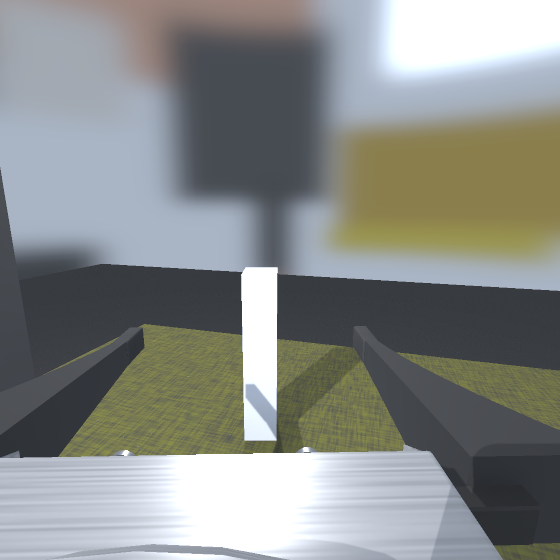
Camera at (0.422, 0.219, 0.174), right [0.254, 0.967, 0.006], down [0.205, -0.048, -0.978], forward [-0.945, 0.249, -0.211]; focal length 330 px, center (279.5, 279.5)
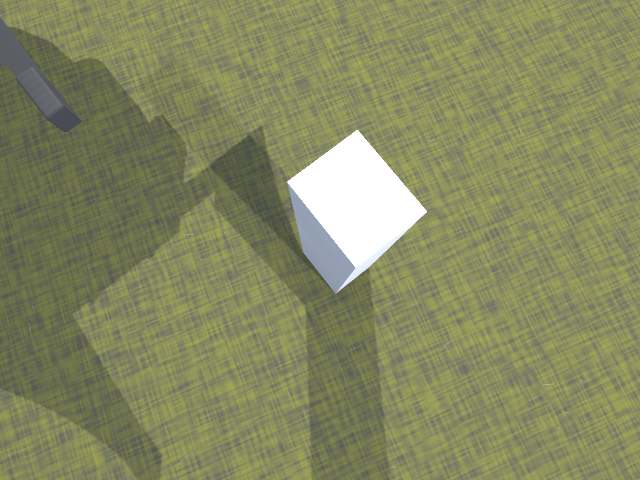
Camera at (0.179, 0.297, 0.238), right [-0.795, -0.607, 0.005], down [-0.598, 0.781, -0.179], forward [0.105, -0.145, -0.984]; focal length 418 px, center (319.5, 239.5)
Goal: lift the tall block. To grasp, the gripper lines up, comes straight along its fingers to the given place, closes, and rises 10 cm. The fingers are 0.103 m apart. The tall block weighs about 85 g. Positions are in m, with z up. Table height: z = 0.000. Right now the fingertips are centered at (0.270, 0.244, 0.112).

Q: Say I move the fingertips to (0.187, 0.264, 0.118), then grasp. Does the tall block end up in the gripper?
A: Yes.

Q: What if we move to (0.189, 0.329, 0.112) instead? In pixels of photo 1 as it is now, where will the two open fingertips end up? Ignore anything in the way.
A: (273, 289) and (403, 289)

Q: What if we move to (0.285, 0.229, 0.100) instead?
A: (105, 377) and (337, 375)

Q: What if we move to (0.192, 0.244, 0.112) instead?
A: (158, 297) and (302, 296)

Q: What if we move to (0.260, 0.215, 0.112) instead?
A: (85, 335) and (292, 334)

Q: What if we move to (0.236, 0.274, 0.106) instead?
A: (206, 321) and (372, 320)

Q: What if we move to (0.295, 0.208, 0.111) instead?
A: (39, 371) and (301, 369)

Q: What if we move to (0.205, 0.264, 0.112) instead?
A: (188, 300) and (336, 299)

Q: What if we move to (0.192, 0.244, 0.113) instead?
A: (158, 295) and (302, 294)
